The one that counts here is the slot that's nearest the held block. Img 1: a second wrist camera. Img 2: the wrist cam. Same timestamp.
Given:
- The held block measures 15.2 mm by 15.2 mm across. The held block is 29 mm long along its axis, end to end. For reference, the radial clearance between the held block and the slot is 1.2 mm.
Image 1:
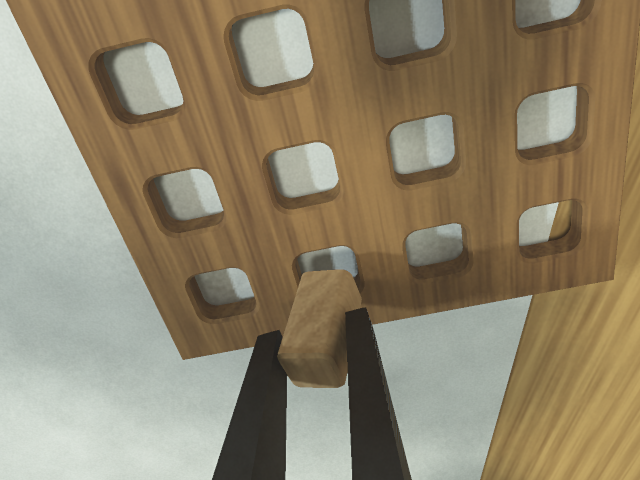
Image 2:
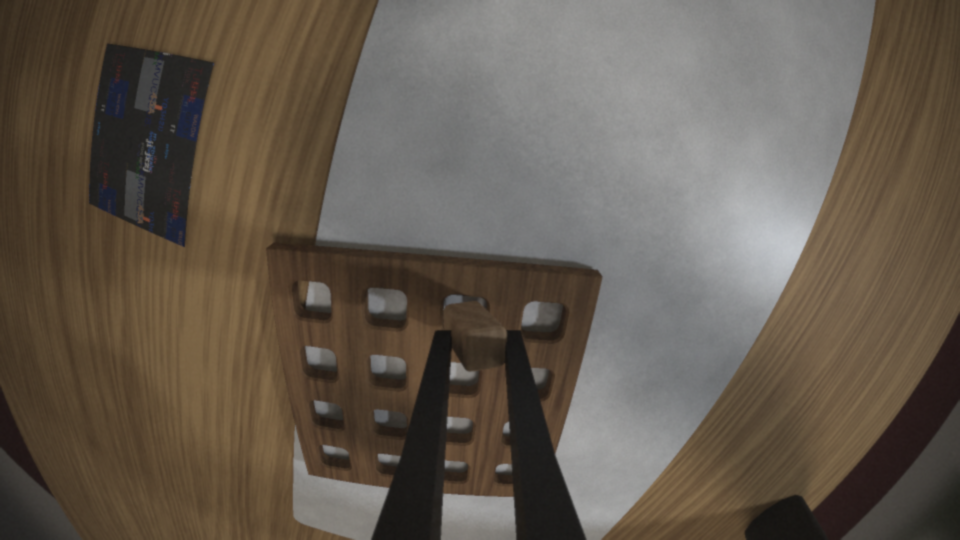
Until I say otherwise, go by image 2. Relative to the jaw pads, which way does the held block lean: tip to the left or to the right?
Left
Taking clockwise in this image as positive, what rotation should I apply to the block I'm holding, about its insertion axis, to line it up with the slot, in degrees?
+5°
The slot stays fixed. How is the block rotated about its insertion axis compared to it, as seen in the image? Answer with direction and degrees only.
counterclockwise 5 degrees
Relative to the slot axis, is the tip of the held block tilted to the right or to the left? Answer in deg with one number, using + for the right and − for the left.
-17
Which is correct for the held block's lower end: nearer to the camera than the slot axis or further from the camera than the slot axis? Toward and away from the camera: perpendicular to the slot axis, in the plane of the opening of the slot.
Nearer
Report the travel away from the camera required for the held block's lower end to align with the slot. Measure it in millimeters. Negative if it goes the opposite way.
0.8
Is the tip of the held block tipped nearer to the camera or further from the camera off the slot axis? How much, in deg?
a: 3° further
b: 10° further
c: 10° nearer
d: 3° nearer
b
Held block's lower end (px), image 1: [332, 285]
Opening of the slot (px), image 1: [328, 275]
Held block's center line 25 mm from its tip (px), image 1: [313, 359]
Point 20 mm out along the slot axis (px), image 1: [332, 320]
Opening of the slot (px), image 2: [464, 316]
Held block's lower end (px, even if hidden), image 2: [462, 320]
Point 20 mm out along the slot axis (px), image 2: [462, 343]
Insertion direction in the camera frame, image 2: [0.00, -0.38, 0.93]
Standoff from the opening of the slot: 4.1 mm
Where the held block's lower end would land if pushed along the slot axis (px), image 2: [462, 315]
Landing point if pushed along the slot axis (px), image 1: [331, 277]
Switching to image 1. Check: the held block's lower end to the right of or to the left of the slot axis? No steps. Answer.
Right
